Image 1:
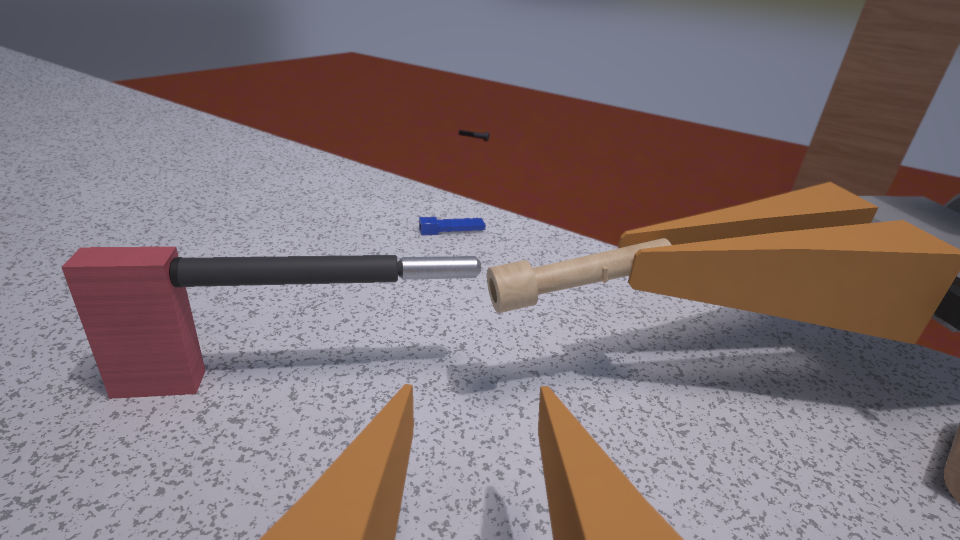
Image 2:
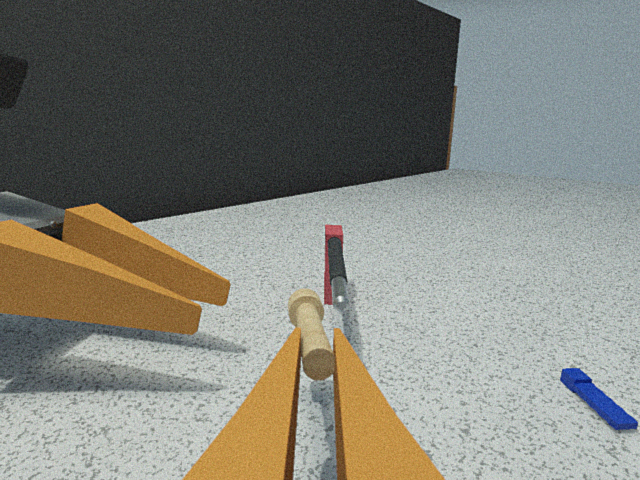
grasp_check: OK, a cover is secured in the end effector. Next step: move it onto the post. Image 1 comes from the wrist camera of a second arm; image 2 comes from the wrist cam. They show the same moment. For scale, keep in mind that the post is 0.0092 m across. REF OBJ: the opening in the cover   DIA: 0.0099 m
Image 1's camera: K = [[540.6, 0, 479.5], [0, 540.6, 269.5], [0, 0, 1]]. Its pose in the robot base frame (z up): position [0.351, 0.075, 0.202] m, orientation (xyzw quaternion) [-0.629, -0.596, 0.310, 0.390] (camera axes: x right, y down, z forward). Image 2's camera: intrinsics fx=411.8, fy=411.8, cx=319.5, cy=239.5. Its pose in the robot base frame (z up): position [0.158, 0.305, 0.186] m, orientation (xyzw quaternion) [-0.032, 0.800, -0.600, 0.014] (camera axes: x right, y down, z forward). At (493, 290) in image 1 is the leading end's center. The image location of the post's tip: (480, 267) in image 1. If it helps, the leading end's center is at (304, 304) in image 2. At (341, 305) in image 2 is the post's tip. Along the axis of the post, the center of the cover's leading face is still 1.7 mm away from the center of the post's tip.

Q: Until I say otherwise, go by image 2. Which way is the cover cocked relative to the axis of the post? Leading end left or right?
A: Left
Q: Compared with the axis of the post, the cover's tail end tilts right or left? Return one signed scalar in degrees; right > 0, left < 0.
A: 6.5
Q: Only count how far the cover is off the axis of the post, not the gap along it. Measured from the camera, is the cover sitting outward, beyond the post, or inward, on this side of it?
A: Inward
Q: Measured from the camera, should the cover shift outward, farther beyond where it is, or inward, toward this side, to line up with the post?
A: Outward
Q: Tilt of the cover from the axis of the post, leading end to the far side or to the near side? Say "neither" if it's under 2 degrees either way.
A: Far side
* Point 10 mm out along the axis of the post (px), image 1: (503, 266)
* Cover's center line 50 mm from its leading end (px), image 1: (612, 264)
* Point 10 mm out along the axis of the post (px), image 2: (342, 314)
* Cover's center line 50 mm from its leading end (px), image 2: (313, 339)
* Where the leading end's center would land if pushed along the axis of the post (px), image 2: (304, 303)
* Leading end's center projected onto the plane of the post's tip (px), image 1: (488, 290)
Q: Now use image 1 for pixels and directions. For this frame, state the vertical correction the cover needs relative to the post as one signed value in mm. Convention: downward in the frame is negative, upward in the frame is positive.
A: +9.4 mm
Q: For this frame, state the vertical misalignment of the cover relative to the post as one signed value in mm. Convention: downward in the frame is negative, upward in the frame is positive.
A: -9.4 mm
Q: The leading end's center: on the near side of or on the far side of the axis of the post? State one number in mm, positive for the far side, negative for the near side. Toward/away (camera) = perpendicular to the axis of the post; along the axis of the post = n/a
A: -17.5
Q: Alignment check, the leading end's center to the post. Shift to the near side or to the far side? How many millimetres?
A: Far side, 17.5 mm
